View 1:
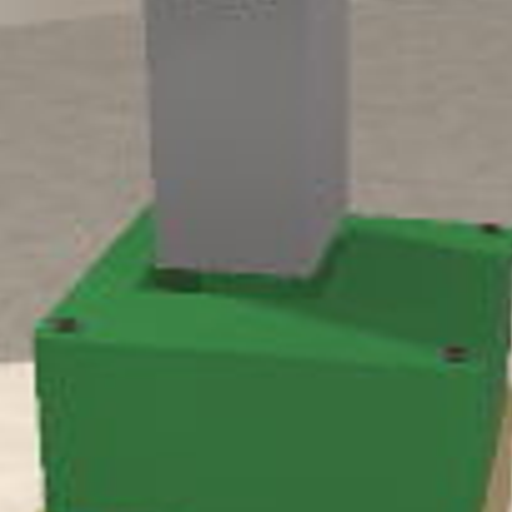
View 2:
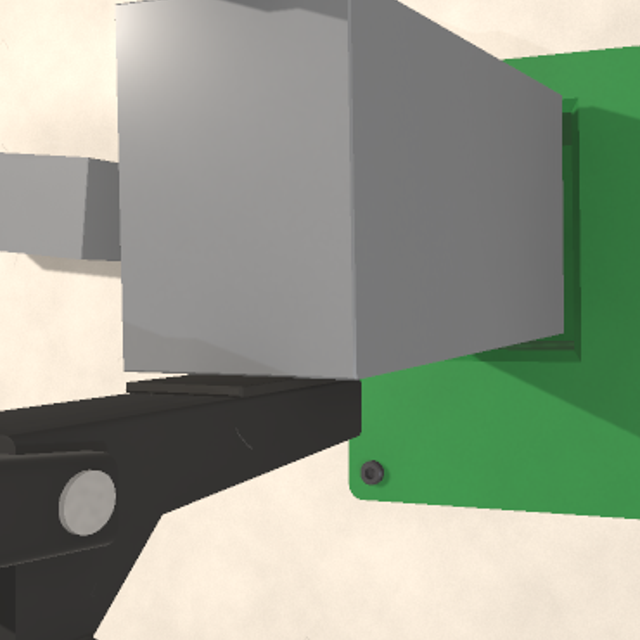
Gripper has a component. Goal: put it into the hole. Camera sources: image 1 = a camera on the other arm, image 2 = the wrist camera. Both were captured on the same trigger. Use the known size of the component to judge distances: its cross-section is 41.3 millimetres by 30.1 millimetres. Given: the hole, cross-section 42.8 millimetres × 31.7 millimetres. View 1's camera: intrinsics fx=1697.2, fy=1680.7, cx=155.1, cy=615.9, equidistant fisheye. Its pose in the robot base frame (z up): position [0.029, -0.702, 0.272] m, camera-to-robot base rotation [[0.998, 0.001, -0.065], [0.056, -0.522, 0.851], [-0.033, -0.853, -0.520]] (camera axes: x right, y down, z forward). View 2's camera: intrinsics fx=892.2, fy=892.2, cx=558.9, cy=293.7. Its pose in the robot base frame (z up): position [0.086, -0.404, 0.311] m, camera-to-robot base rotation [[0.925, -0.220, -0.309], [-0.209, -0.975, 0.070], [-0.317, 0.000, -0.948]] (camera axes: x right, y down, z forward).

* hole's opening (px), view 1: [250, 255]
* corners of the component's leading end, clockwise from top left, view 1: [209, 200], [348, 209], [310, 279], [156, 268]
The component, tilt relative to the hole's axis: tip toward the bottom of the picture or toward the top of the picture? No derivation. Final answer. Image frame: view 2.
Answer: up
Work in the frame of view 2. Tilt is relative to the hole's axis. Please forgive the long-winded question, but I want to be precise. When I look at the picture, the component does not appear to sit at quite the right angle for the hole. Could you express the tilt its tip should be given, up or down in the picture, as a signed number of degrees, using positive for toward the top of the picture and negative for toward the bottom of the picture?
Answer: -2°
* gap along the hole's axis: 3.2 mm
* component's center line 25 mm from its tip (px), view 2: [418, 208]
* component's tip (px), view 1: [256, 237]
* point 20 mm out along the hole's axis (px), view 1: [249, 161]
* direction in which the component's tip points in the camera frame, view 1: [0.04, 0.84, 0.54]
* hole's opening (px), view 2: [486, 233]
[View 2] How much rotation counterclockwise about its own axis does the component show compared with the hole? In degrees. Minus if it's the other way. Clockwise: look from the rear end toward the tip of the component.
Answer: -1
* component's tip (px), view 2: [483, 217]
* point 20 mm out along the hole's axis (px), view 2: [438, 225]
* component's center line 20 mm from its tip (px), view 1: [254, 143]
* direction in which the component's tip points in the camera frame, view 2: [0.32, -0.03, 0.95]
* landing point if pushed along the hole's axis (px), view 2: [490, 218]
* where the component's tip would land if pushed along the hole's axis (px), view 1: [256, 251]
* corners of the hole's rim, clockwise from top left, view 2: [408, 122], [568, 109], [570, 351], [410, 349]
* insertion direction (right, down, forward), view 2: [0.32, 0.00, 0.95]
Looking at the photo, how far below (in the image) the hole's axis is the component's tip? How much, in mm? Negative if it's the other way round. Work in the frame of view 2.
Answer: -2.8
